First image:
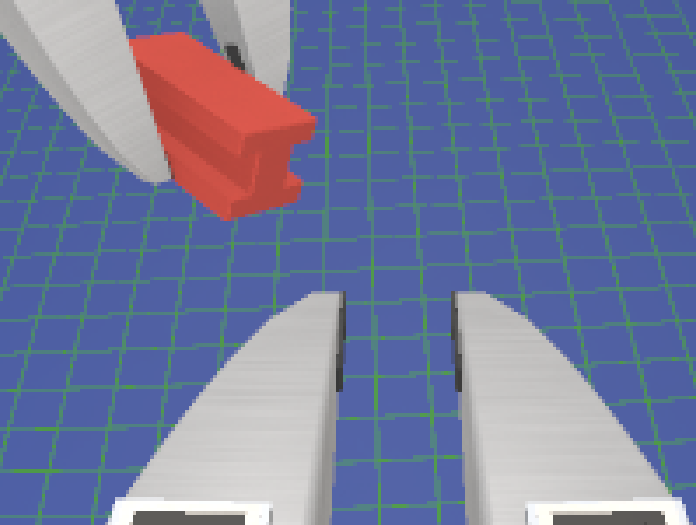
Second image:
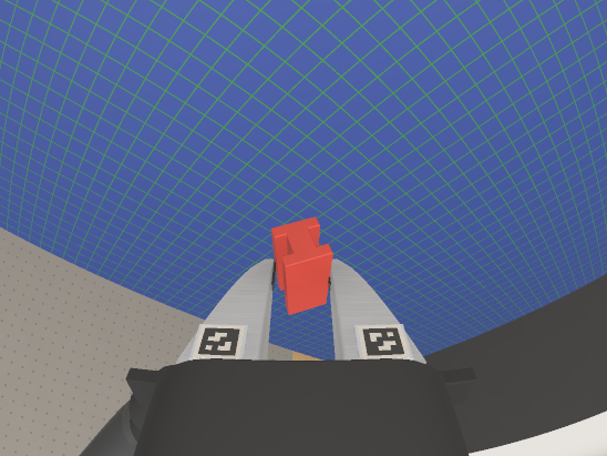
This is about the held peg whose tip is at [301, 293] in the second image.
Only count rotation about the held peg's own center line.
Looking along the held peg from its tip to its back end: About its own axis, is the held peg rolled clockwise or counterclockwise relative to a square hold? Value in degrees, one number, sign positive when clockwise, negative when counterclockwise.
18.8
